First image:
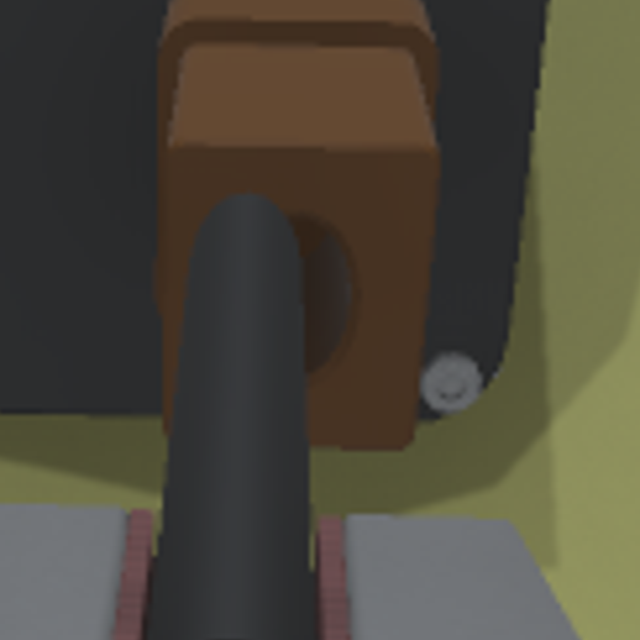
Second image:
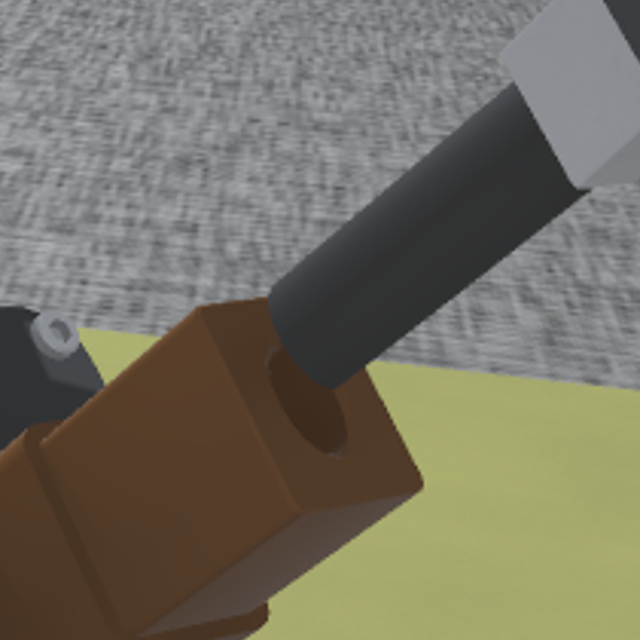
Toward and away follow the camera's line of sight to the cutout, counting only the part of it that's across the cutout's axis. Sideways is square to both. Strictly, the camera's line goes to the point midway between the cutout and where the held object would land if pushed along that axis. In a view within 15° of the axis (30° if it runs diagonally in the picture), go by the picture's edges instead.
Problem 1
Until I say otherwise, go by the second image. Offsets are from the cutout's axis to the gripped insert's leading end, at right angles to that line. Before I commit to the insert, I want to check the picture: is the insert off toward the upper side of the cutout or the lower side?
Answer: It's off toward the upper side in the picture.

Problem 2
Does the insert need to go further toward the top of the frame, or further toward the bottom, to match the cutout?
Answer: Further toward the bottom

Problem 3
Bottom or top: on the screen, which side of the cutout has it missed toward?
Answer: top

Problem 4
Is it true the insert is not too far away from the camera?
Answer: Yes

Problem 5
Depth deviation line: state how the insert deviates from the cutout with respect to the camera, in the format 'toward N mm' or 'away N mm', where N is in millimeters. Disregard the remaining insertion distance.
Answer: toward 2.2 mm
